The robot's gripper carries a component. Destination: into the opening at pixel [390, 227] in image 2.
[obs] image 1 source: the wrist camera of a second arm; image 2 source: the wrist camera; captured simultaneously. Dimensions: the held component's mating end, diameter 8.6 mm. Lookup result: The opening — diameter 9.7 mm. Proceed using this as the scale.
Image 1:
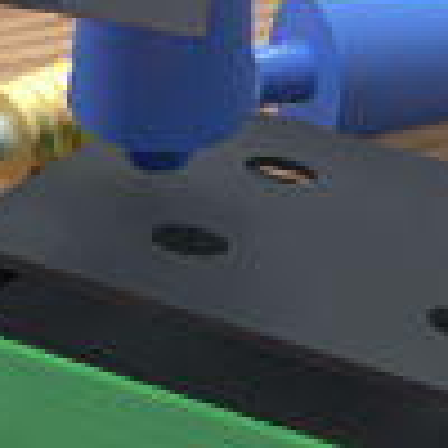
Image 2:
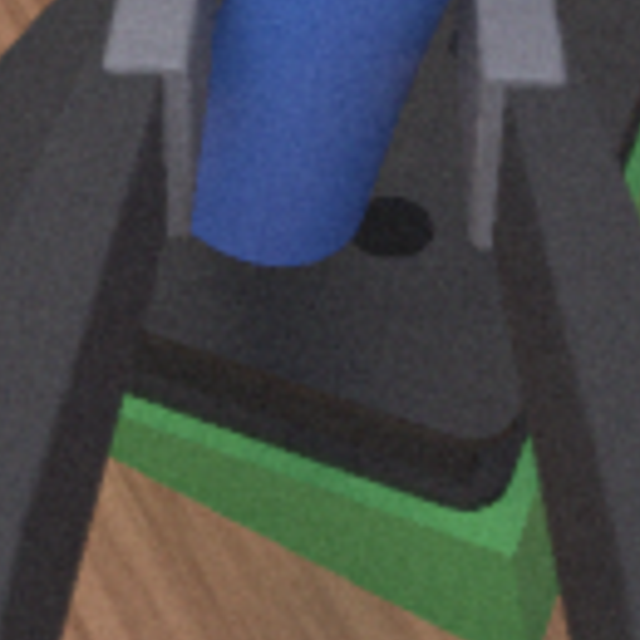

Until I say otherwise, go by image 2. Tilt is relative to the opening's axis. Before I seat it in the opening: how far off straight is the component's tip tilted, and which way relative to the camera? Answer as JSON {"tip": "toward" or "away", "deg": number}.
{"tip": "away", "deg": 7}

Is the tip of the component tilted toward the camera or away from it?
away

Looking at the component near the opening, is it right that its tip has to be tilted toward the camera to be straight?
Yes

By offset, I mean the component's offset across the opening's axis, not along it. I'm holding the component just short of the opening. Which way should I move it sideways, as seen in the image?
Right.

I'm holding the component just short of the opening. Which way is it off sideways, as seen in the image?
Left.

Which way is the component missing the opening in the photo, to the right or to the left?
It's missing it to the left.

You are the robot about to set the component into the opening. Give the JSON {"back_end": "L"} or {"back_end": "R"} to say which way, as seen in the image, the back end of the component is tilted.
{"back_end": "R"}

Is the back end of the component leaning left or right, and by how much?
Right, 17°

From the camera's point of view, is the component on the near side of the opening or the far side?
The near side.

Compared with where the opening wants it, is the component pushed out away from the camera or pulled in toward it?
Pulled in
